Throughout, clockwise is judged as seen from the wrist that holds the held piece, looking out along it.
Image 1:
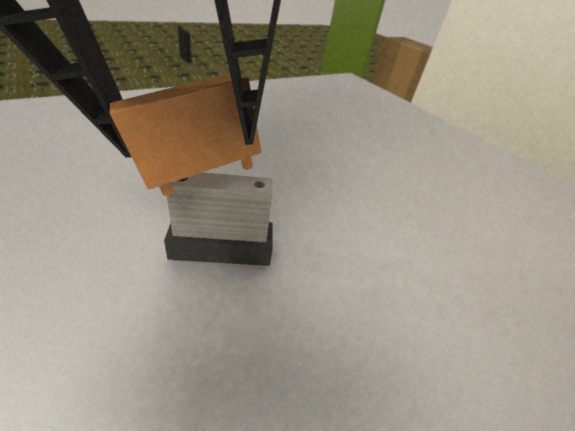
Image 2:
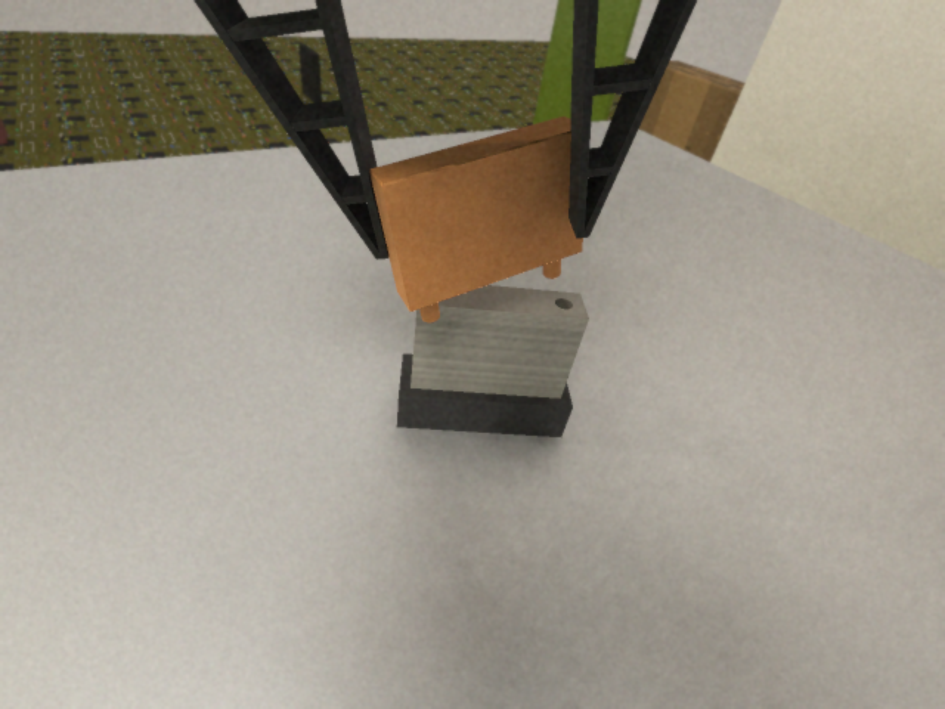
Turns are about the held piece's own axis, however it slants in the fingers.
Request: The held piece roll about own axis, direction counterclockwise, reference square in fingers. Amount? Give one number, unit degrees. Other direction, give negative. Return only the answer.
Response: 23
